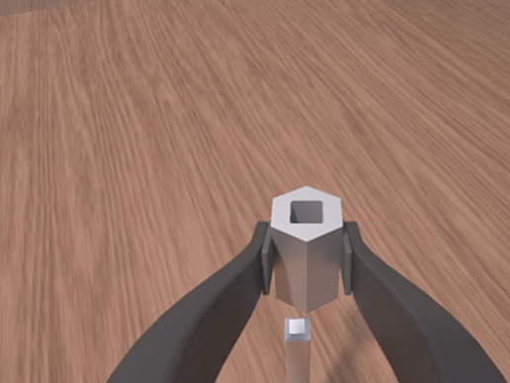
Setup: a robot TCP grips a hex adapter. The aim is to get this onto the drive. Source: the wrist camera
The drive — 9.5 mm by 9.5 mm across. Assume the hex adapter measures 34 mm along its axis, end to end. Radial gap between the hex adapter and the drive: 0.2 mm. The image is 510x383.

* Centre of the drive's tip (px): [297, 326]
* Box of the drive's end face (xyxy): [286, 316, 308, 336]
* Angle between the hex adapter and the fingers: 65°
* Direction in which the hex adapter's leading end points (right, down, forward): [0.00, 0.79, 0.62]
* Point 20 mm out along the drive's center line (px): [296, 297]
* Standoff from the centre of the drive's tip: 22.4 mm
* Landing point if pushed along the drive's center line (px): [306, 317]

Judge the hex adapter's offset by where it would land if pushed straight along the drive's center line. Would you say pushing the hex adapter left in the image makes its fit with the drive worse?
No

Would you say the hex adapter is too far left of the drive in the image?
No

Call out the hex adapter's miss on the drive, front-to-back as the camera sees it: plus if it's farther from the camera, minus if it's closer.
+3.5 mm

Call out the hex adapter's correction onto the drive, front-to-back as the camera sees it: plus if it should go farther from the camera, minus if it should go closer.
-3.5 mm

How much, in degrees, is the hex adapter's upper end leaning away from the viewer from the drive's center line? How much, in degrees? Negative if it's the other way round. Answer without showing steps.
5

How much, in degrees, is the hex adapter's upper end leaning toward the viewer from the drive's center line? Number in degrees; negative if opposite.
-5
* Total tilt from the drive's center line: 5°
